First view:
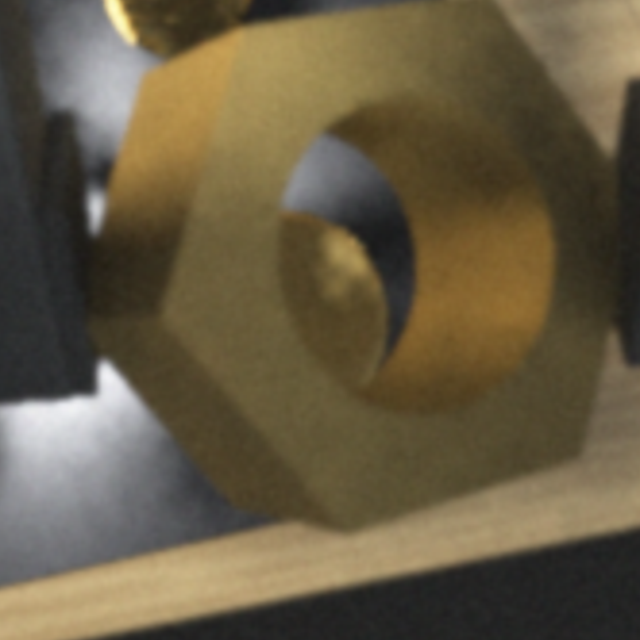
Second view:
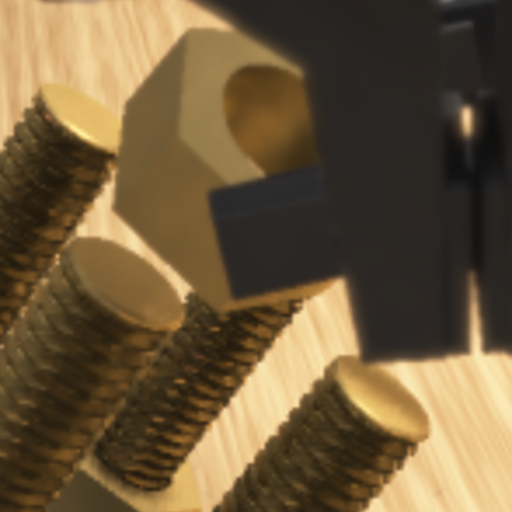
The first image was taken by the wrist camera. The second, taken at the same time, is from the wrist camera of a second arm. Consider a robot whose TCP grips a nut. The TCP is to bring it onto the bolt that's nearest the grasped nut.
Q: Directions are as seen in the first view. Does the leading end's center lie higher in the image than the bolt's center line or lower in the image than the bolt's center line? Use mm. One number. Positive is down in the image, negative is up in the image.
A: -4
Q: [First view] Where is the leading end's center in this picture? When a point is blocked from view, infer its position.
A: [298, 267]
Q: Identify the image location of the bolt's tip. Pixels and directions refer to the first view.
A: [276, 320]
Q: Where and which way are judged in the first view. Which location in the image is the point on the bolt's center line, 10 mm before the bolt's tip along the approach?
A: [281, 320]
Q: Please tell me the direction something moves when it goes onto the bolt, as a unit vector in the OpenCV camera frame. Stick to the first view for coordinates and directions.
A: [-0.03, 0.02, 1.00]
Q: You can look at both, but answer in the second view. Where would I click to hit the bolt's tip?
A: [128, 278]
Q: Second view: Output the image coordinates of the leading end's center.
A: [221, 201]
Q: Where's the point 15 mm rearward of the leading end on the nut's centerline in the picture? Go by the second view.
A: [283, 138]
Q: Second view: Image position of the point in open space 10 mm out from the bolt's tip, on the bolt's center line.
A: [167, 223]
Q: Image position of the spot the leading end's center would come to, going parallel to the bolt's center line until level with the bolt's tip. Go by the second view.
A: [153, 295]
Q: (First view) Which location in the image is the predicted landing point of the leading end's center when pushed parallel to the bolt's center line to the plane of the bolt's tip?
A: [288, 274]
